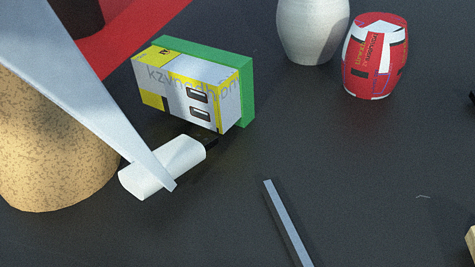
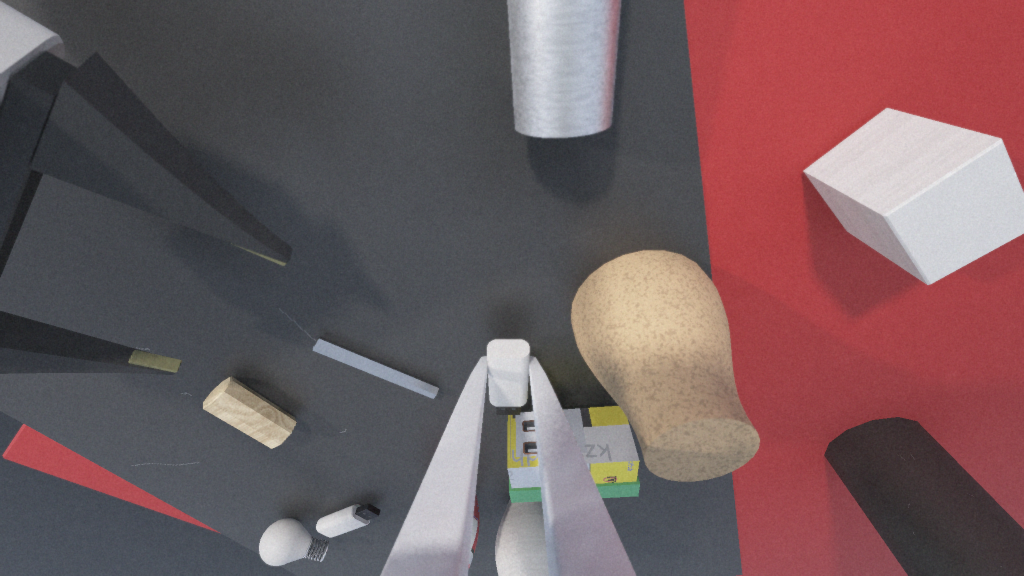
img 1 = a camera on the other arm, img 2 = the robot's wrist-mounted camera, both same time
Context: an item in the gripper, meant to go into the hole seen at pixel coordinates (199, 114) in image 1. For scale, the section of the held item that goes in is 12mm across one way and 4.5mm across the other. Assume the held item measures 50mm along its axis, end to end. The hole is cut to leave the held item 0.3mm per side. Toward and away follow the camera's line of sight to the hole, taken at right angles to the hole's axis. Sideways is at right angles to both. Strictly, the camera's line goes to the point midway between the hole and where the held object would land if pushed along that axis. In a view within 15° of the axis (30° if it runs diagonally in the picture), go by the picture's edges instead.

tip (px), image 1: (210, 135)
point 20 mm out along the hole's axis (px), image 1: (175, 134)
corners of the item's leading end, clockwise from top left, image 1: (201, 127), (218, 136), (218, 143), (202, 134)
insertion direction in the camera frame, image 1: [0.55, -0.56, 0.61]
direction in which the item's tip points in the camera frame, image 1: [0.65, -0.43, 0.63]
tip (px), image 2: (508, 411)
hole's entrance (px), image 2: (536, 425)
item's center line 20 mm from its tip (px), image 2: (508, 388)
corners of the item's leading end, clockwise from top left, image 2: (496, 407), (520, 407), (520, 415), (496, 415)
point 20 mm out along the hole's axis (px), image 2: (533, 400)
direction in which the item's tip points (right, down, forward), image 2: [0.00, 0.74, 0.67]
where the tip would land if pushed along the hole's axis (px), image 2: (510, 421)
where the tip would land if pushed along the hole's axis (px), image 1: (220, 126)
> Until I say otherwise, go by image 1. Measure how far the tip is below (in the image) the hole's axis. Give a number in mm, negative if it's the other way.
12.2
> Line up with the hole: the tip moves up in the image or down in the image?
up
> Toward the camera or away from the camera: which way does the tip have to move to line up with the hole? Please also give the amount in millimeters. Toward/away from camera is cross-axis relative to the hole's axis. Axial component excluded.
6.2 mm away
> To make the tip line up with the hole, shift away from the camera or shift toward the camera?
away
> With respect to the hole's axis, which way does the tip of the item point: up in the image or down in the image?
down
